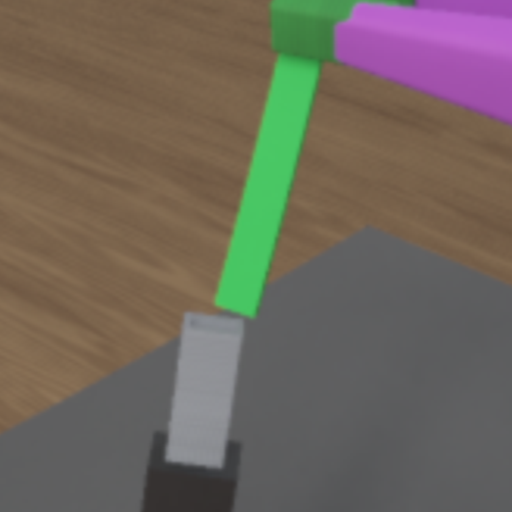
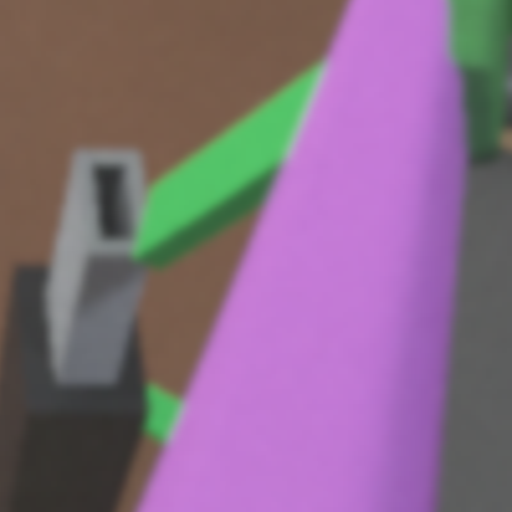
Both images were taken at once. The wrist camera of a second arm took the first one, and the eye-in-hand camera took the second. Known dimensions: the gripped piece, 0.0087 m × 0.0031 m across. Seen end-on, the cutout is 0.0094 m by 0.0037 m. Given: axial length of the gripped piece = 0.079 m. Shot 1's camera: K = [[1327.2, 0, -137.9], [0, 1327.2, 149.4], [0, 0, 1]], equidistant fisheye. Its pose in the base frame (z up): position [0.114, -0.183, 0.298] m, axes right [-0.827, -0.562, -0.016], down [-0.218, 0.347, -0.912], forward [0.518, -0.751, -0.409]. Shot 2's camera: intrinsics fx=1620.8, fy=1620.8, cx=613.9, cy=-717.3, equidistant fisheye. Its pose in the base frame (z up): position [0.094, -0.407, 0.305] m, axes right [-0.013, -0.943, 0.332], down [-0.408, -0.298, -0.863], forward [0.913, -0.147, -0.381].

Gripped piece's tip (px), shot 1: [236, 310]
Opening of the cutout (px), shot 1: [213, 324]
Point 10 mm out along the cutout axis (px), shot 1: [219, 281]
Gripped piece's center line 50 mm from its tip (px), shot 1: [298, 72]
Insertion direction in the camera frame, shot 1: [0.02, 0.91, 0.41]
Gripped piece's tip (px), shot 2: [155, 229]
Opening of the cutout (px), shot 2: [113, 201]
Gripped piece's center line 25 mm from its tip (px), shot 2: [287, 138]
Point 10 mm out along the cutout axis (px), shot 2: [126, 151]
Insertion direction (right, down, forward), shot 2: [-0.33, 0.86, 0.38]
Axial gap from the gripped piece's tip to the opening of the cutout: 2 mm
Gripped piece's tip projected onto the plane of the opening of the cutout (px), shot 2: [153, 237]
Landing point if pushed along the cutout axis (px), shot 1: [235, 317]
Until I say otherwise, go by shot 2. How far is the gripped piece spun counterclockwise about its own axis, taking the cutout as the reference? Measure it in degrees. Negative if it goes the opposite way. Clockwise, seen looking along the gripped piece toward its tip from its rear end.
-18
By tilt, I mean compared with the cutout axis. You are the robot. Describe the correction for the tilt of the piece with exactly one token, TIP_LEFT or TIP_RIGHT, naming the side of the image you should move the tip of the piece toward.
TIP_RIGHT
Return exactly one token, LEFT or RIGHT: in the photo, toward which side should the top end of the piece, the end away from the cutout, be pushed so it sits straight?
LEFT
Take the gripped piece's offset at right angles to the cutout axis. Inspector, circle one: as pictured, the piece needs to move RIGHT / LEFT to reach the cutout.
Left
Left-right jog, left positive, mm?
5 mm
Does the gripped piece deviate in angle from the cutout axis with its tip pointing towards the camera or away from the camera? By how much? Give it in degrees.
Away, 2°
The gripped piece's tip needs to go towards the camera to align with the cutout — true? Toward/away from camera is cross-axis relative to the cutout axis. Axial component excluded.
No
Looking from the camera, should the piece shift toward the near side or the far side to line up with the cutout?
Far side
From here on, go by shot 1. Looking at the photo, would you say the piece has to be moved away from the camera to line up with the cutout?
No
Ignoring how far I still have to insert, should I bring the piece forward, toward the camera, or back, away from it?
I should bring it forward.
